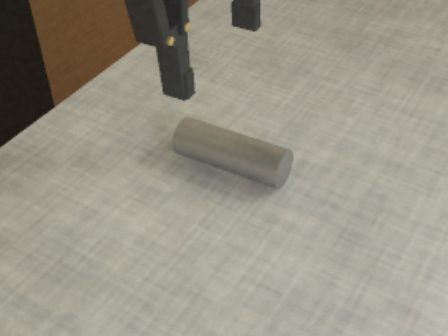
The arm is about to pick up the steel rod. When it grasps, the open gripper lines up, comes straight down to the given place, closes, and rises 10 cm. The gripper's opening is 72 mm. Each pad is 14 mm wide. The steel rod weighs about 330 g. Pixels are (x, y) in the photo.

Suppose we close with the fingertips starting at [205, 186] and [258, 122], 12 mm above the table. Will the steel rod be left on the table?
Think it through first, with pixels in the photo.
Way in: clear.
The fingers overlap it by 14 mm from their tips.
Width at the pads: 26 mm
Once gripped, the pads press on it head-on.
Weight: about 330 g
Center of mass: [232, 151], 1 mm horizontally from the middle of where it's gripped
The pads can hold that.
Answer: No.
